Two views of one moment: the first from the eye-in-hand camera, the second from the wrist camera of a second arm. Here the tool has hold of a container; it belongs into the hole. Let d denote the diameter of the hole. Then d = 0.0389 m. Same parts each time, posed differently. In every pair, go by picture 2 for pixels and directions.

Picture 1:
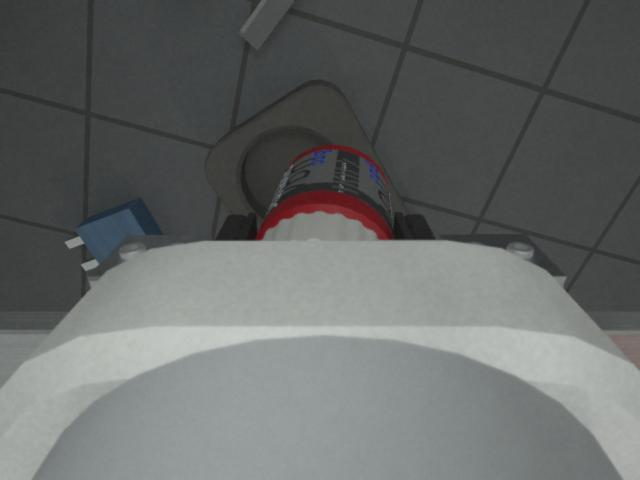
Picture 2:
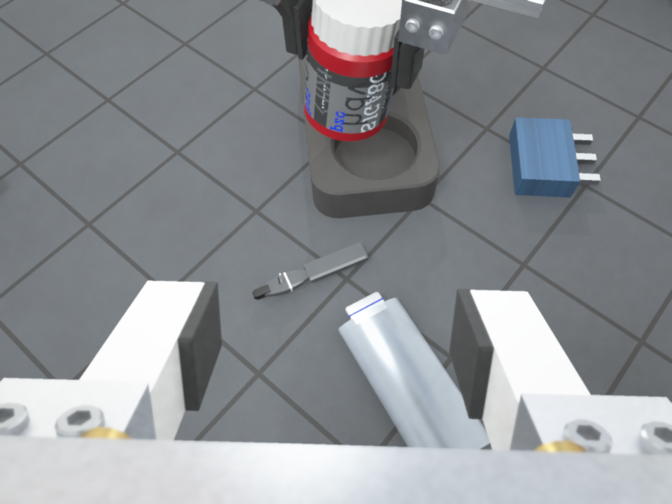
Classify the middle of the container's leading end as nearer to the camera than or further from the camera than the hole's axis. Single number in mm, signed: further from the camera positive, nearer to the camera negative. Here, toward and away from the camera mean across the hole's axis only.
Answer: 6

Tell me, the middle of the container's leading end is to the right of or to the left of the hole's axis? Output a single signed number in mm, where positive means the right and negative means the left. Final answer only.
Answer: -14

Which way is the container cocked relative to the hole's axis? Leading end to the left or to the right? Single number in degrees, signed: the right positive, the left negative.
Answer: -6

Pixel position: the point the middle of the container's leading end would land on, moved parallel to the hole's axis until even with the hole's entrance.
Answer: [345, 132]

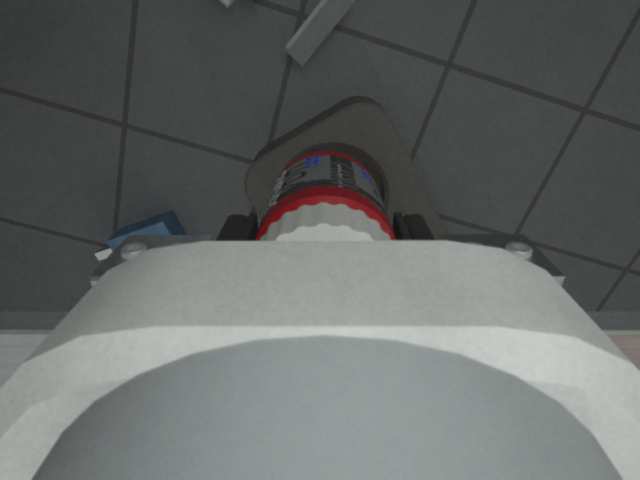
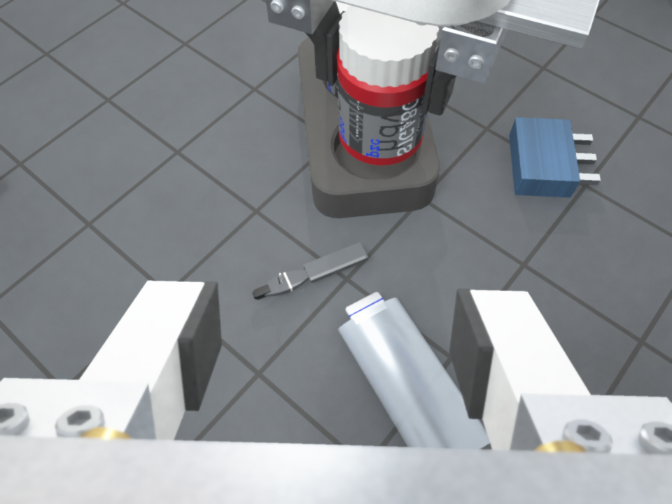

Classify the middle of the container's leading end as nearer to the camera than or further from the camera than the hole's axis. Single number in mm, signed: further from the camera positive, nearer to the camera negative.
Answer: -3

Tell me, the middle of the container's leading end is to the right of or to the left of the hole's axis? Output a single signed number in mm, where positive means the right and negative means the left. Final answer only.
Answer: 2

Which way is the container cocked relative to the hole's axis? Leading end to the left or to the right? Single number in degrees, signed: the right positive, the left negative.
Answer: 0

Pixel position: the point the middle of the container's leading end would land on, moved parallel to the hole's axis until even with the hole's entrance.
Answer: [379, 147]

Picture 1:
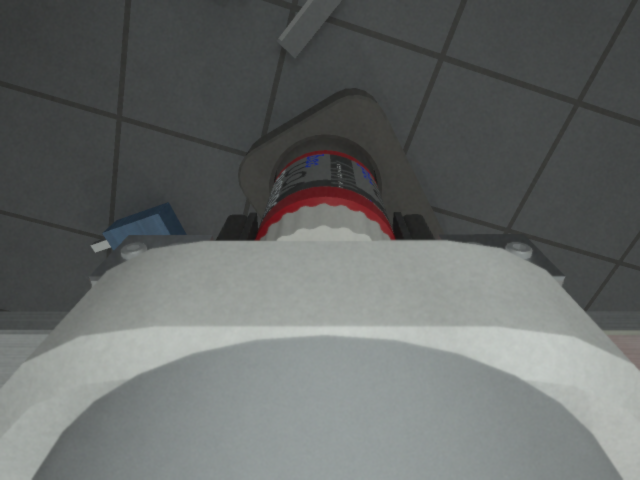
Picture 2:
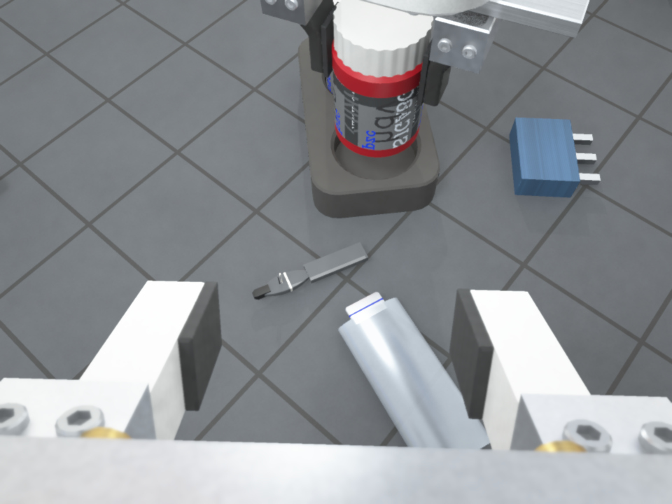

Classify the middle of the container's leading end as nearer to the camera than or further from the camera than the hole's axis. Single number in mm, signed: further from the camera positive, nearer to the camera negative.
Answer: 0

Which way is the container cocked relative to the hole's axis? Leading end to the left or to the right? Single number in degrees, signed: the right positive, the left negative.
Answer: 0

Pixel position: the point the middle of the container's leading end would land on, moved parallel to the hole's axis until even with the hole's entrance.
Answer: [375, 143]
